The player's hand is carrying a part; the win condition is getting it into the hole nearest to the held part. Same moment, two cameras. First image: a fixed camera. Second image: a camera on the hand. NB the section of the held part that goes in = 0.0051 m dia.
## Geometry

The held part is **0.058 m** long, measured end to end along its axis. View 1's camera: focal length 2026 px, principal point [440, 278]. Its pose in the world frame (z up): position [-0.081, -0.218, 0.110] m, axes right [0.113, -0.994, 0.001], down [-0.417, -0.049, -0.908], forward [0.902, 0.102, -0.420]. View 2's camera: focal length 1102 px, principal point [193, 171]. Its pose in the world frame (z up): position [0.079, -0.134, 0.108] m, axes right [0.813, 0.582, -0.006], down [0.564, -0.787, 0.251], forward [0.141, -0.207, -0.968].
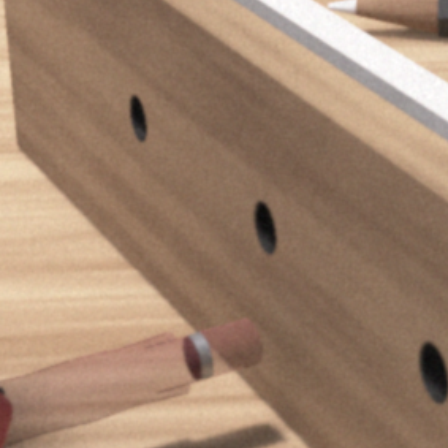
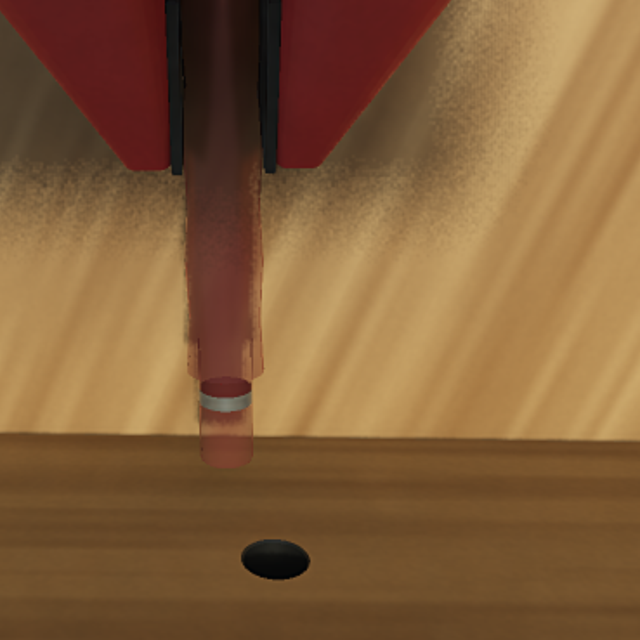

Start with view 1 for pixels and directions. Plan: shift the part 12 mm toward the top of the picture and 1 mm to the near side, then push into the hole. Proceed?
No. Swing the part's rear end 3 deg toward the top of the picture, pivoting on its leading end. Then make that move, and slide it straight in.
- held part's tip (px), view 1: [252, 341]
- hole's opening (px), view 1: [265, 227]
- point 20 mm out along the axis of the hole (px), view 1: [89, 264]
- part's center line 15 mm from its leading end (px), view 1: [124, 378]
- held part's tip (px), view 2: [226, 456]
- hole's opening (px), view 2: [275, 558]
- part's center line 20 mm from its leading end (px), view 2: [224, 257]
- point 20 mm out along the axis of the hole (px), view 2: [282, 346]
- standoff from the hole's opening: 4 mm
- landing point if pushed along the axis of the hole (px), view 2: [225, 491]
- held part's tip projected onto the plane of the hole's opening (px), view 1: [284, 333]
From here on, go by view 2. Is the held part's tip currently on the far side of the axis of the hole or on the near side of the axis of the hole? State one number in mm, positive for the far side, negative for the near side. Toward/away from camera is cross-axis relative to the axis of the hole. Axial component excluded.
11
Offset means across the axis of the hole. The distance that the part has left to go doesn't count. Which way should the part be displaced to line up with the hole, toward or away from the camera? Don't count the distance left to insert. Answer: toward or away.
toward
